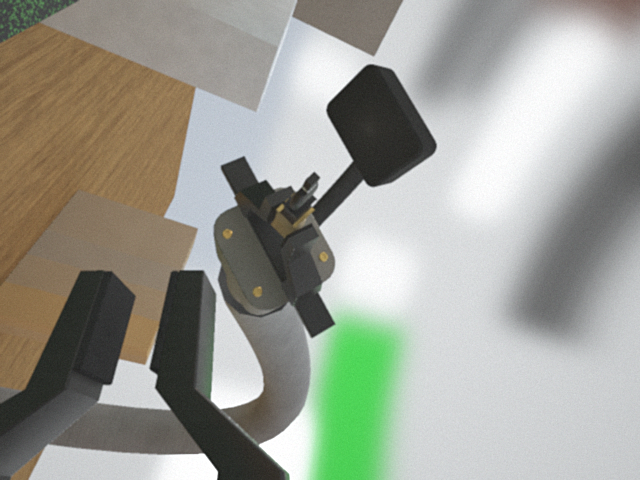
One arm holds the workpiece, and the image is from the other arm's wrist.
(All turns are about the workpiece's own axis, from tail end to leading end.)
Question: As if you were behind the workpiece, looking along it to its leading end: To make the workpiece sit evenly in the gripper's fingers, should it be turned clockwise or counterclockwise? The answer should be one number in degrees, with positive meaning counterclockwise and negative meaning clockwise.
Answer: 17
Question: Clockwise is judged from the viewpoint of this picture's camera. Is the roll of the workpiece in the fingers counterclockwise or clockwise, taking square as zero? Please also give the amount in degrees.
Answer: counterclockwise, 17°
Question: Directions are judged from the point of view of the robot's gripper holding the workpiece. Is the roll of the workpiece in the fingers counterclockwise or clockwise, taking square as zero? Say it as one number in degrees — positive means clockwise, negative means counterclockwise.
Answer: 17
